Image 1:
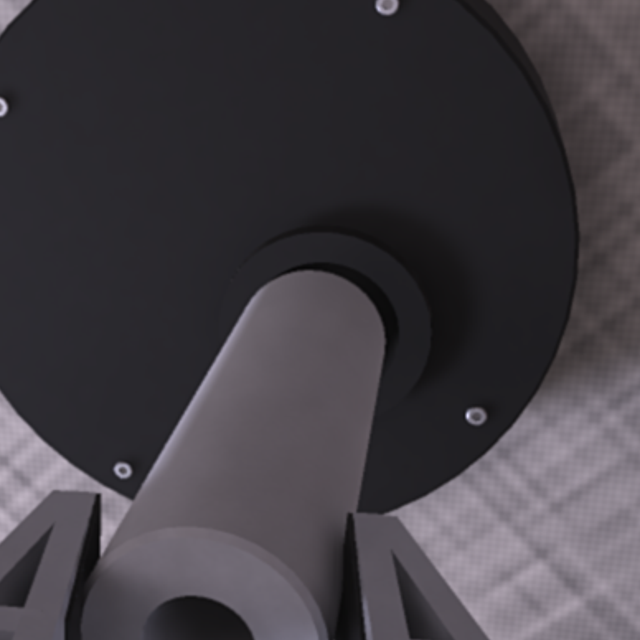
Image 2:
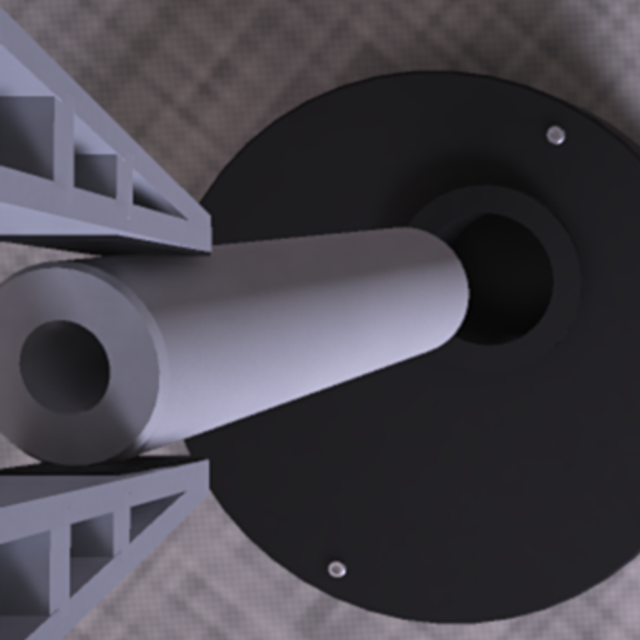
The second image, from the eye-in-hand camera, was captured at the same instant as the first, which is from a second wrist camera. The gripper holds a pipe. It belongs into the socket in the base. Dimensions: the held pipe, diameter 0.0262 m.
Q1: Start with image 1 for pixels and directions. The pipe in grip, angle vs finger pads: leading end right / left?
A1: right
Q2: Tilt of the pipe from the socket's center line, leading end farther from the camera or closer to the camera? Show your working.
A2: Leading end at (311, 341)
50 mm back along its center line: (271, 449)
If it were straight, that would be at (270, 483)
The difference has a component of 31.2 px closer to the camera
At about 6.08 px/mm, that's 31.2 / 6.08 = 5.1 mm
Its tail end leans asin(5.1 / 50) = 6° that way, so its leading end points farther from the camera
=> farther
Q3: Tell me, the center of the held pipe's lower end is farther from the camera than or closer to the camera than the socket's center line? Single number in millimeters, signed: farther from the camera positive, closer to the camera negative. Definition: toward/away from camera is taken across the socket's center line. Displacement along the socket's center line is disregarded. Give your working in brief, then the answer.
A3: Image 1: leading end at (311, 341), socket at (323, 332)
Image 2: leading end at (406, 291), socket at (487, 279)
Let g be the gap along the axis, d the offset away from image 1's camera, and s the offset to the right in image 1
s ≈ -1.8 mm
In image 1 it looks 2.0 mm out along the axis: 0.41 g + 0.91 d + 0.01 s = 2.0
In image 2 it looks 16.0 mm out along the axis: 0.25 g - 0.86 d - 0.43 s = 16.0
Solving: g = 26.9 mm, d = -9.9 mm
=> -9.9
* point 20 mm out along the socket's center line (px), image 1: (311, 375)
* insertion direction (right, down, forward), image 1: [0.21, -0.42, 0.88]
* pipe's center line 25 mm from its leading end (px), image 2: (351, 303)
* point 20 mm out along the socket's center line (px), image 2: (463, 287)
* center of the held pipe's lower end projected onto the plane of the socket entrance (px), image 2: (443, 280)
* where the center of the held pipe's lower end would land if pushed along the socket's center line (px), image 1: (326, 287)
